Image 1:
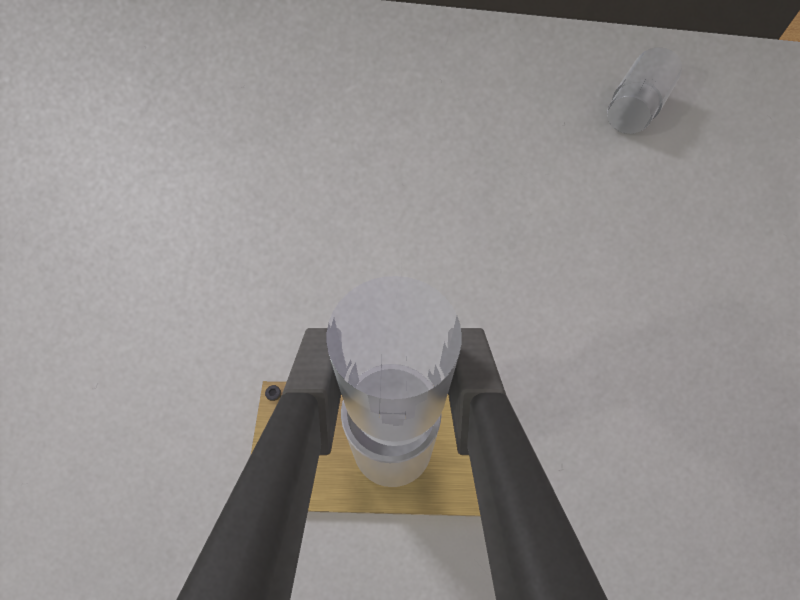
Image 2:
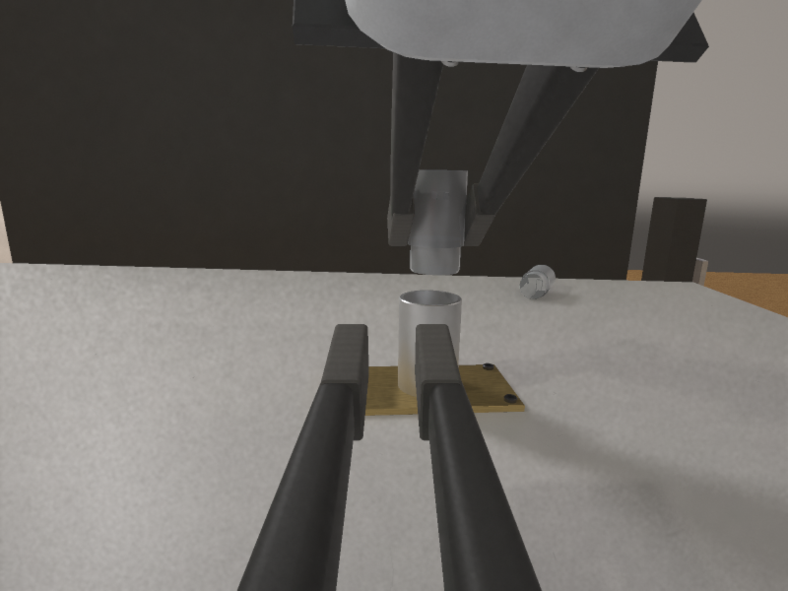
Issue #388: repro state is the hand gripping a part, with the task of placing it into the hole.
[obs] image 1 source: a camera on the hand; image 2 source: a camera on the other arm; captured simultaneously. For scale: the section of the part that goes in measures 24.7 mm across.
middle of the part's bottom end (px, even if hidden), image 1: (395, 403)
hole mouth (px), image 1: (391, 410)
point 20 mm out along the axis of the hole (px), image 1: (390, 390)
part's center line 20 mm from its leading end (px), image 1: (394, 380)
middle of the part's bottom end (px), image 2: (434, 270)
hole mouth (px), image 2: (430, 297)
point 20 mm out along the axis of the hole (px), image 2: (431, 258)
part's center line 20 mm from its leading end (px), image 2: (436, 230)
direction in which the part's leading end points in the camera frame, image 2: [-0.01, 0.97, 0.25]
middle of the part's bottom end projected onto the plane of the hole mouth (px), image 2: (433, 298)
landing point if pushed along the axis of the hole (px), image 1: (395, 417)
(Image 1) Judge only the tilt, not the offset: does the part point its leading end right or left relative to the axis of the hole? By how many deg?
0°
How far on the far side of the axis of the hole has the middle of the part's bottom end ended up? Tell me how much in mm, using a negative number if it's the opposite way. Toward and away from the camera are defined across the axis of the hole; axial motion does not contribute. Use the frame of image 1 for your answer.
-2
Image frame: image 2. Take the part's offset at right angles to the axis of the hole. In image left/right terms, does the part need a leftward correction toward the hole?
Yes
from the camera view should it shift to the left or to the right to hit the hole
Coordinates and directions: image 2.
to the left
